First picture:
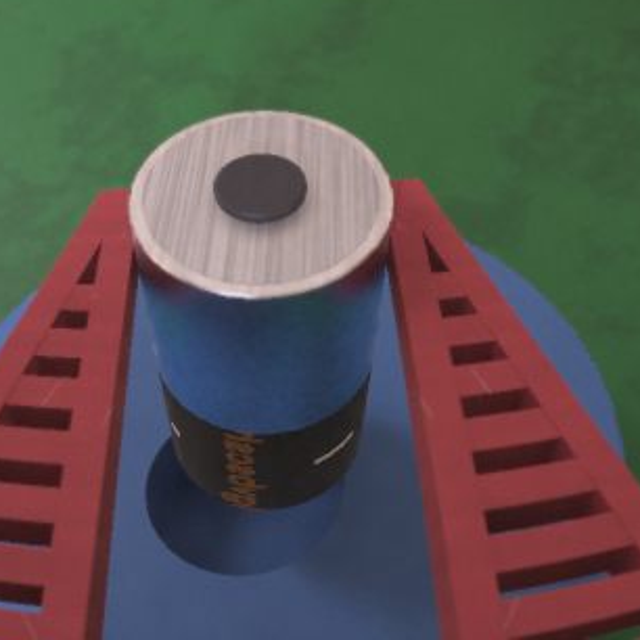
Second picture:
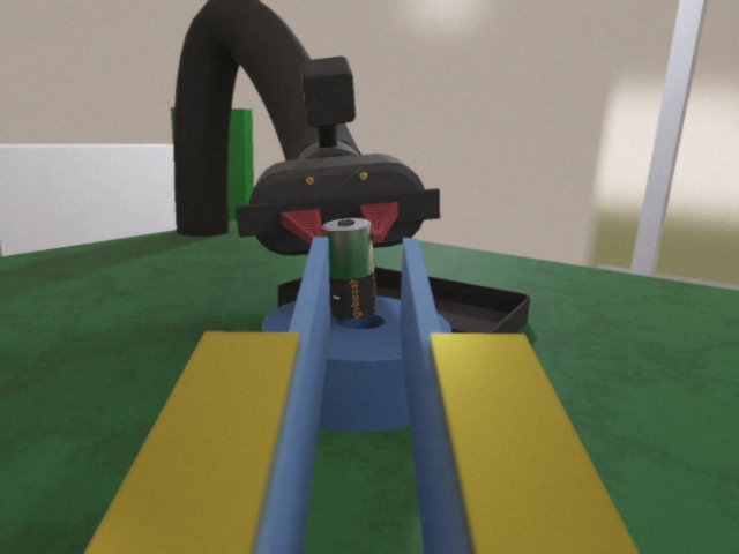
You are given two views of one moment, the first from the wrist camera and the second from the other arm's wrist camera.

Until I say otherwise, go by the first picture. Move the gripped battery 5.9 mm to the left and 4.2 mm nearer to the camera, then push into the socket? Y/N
No. Swing the gripped battery's tail end 7° to the left, pivoting on its tip. Then make that move, and push it straight in.
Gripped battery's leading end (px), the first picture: (266, 430)
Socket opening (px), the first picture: (243, 486)
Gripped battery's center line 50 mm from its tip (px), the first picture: (260, 191)
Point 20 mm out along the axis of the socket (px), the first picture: (220, 434)
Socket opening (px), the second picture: (360, 320)
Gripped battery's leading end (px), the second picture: (353, 310)
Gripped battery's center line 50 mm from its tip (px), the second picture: (346, 223)
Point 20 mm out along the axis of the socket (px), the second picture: (361, 287)
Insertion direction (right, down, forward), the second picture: [-0.04, 0.96, 0.29]
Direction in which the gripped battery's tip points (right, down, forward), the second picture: [0.07, 0.93, 0.36]
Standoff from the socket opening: 7.8 mm
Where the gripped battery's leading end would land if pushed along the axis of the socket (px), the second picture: (353, 323)
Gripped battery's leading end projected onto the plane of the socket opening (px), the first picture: (273, 450)

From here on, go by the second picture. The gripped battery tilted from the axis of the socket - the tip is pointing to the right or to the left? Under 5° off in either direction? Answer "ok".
Right

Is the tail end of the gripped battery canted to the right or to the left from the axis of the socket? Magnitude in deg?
Left, 6°

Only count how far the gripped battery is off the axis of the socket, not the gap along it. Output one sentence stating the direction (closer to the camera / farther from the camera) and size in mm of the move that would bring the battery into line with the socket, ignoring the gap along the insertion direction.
Move it 6.2 mm farther from the camera.
